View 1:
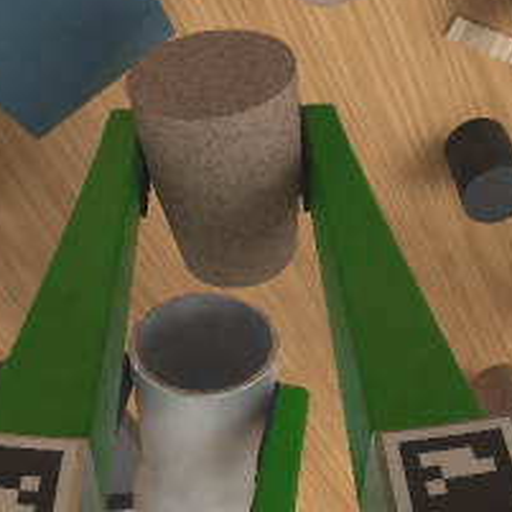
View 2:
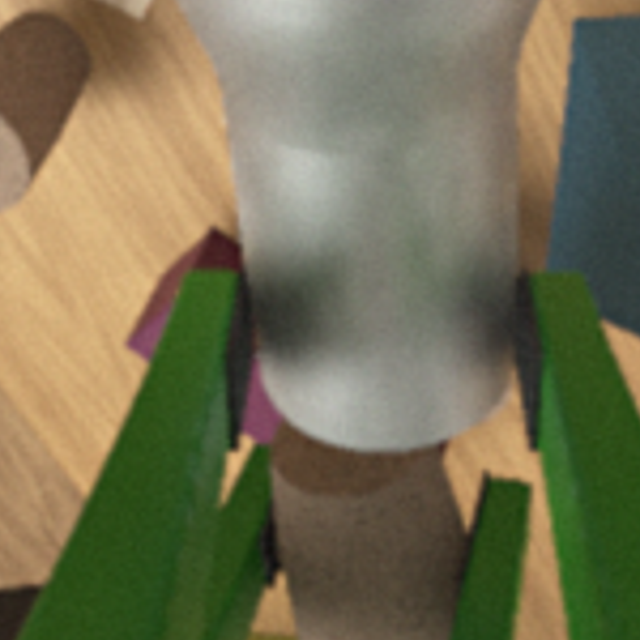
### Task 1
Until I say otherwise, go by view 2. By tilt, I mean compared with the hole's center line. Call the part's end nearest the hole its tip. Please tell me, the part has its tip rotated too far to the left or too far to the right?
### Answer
Too far to the left.

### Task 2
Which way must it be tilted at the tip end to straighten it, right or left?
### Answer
right

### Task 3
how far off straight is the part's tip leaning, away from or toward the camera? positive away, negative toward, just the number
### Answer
+5°

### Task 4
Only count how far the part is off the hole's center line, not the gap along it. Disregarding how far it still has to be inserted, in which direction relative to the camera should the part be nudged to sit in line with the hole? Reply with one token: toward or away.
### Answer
toward

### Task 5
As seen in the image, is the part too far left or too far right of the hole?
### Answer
Too far left
